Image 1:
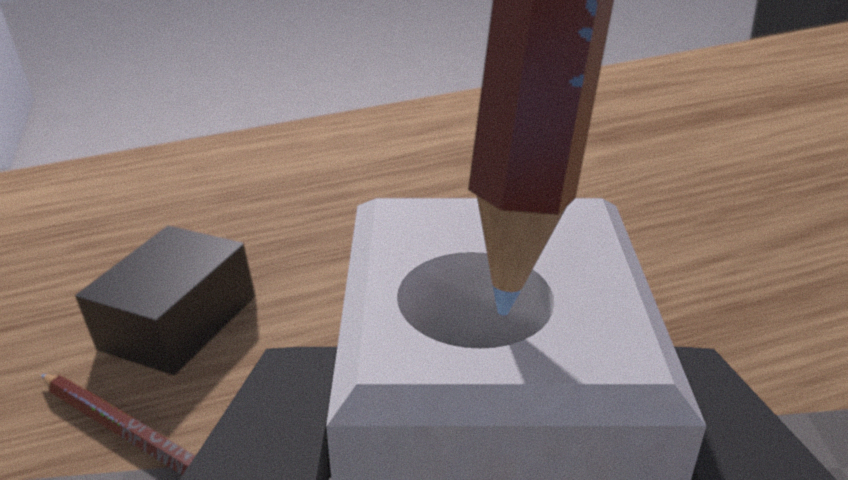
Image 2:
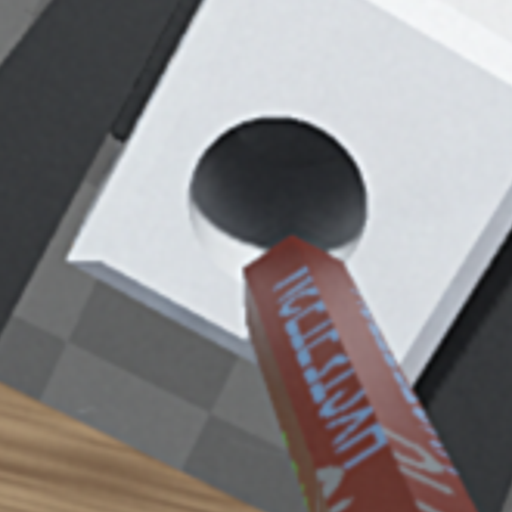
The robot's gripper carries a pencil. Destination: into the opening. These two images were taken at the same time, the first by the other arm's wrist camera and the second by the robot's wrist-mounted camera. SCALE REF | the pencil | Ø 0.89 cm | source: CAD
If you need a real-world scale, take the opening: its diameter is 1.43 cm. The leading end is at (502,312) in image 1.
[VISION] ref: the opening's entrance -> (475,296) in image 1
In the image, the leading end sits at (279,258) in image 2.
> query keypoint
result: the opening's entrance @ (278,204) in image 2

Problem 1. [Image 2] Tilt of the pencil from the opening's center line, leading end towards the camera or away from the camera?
Away
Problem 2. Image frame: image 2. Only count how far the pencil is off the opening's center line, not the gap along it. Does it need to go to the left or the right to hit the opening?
left
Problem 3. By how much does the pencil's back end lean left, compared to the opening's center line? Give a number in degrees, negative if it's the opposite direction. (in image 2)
-8.1
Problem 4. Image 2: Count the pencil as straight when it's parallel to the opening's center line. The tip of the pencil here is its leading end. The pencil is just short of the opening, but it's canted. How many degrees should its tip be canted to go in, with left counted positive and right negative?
-8.1°
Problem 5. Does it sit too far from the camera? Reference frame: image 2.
Yes.
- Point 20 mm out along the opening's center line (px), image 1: (484,89)
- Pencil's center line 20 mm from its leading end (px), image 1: (539,84)
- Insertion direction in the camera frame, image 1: [0.00, 0.84, 0.55]
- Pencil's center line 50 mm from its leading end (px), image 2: (363,452)
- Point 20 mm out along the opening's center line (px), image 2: (261,287)
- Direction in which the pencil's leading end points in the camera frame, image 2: [-0.17, -0.37, 0.91]
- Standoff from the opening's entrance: 0.9 mm
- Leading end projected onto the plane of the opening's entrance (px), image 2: (280,254)
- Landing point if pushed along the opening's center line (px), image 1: (502,320)
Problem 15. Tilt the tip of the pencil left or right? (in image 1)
Right
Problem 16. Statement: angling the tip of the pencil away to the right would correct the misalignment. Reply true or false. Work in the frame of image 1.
true
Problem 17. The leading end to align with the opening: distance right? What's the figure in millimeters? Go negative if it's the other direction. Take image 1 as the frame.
-2.5
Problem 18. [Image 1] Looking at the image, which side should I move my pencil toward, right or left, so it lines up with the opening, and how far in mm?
Left, 2.5 mm
